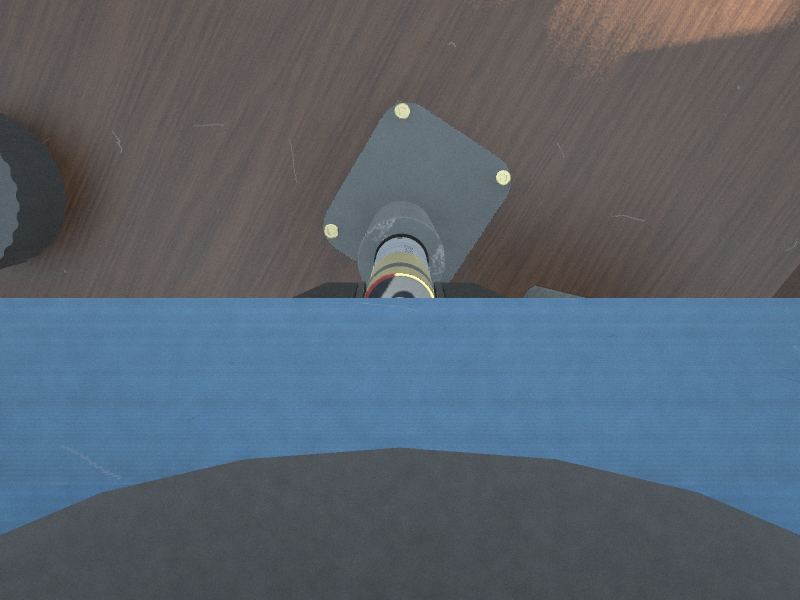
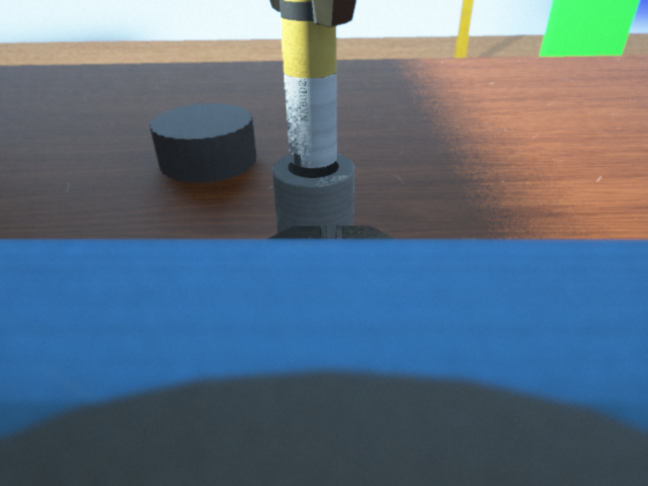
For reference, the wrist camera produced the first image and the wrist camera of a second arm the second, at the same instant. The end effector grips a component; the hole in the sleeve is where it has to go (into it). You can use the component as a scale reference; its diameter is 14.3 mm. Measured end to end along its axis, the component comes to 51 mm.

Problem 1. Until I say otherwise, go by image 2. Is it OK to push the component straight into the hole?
Yes. It's lined up and straight, so push it straight in.
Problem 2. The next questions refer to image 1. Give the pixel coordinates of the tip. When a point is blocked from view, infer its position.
(401, 262)
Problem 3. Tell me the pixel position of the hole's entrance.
(401, 260)
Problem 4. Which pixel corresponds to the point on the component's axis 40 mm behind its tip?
(400, 296)
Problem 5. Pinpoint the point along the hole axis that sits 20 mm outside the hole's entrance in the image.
(401, 275)
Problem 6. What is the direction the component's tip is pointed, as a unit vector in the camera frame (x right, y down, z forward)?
[0.01, -0.25, 0.97]
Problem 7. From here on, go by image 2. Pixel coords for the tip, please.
(313, 158)
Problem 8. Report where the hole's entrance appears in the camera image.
(313, 166)
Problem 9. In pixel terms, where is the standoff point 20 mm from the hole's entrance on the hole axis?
(311, 101)
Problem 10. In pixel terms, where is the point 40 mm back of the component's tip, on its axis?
(308, 13)
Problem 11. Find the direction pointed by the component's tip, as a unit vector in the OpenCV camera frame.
[0.01, 0.82, 0.57]
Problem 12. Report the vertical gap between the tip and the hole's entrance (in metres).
0.0025 m
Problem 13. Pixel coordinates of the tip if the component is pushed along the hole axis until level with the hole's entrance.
(313, 166)
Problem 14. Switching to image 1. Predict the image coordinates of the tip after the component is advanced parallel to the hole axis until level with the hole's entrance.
(401, 260)
